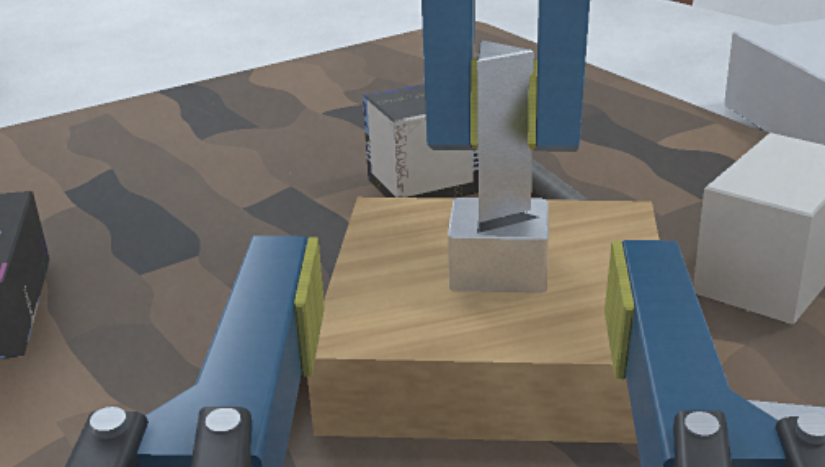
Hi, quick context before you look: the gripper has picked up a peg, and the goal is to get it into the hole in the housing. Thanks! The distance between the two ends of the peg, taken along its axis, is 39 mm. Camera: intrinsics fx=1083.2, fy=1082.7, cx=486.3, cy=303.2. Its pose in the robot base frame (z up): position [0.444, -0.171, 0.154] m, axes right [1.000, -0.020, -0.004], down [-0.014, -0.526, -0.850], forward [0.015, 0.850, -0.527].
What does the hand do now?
It's lined up and straight, so guide it straight in.

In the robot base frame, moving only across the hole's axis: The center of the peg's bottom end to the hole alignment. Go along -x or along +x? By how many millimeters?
+x, 0.5 mm

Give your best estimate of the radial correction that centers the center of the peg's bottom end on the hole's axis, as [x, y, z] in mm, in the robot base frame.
[0.5, 0.0, 0.0]

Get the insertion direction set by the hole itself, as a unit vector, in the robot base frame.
[0.00, 0.00, -1.00]

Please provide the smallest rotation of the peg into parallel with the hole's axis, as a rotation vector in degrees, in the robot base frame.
[0, 0, 0]

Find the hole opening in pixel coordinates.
x=499, y=216

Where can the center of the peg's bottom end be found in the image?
x=497, y=210

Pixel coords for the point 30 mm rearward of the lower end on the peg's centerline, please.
x=497, y=89

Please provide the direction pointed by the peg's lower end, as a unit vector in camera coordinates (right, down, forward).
[0.01, 0.85, 0.53]

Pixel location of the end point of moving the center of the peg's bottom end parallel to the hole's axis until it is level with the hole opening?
x=497, y=216

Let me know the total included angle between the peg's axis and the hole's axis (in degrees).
0 degrees
